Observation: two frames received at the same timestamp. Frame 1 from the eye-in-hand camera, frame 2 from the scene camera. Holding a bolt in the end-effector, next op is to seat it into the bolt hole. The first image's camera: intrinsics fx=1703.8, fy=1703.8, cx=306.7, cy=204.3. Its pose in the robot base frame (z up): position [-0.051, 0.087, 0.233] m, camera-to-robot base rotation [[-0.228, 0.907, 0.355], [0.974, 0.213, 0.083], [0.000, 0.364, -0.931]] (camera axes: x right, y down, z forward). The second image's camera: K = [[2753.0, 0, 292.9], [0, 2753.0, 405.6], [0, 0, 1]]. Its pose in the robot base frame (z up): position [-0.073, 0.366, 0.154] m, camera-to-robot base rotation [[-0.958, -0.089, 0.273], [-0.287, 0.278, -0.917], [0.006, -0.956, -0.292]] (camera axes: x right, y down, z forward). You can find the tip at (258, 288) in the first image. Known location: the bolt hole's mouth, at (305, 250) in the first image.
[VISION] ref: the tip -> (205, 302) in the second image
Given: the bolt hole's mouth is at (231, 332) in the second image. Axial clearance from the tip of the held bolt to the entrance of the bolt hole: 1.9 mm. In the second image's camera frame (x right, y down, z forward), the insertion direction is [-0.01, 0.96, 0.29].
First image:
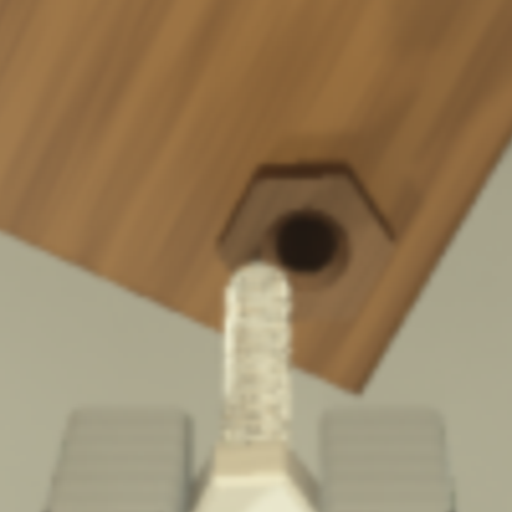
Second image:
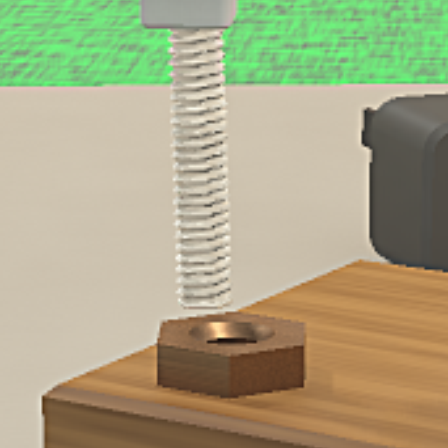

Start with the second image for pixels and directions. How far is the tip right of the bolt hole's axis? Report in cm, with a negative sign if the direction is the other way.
-0.28

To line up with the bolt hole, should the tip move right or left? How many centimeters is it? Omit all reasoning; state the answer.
right, 0.28 cm

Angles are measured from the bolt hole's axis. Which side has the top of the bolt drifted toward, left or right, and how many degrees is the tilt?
Left, 1.7°

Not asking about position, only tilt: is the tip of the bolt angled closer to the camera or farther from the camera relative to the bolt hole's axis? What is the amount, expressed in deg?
farther, 0.8 degrees

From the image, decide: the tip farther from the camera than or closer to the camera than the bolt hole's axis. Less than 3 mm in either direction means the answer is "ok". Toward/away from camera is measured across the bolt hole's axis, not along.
farther
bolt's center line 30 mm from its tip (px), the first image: (255, 447)
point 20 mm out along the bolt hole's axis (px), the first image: (305, 339)
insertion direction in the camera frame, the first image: [0.00, -0.36, 0.93]
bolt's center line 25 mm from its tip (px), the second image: (197, 70)
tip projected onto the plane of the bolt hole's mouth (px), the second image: (205, 320)
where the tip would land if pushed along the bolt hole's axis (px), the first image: (258, 280)

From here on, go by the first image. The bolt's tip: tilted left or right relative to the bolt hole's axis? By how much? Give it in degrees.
left, 1.1 degrees
